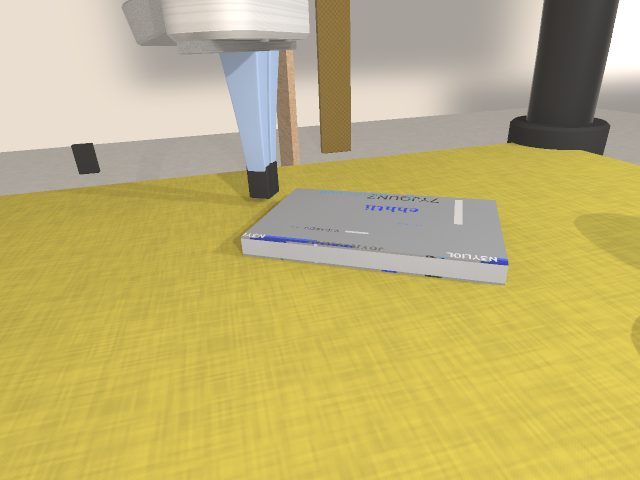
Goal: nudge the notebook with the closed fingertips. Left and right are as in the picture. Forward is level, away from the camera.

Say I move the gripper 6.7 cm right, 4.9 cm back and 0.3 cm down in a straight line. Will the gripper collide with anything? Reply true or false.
true
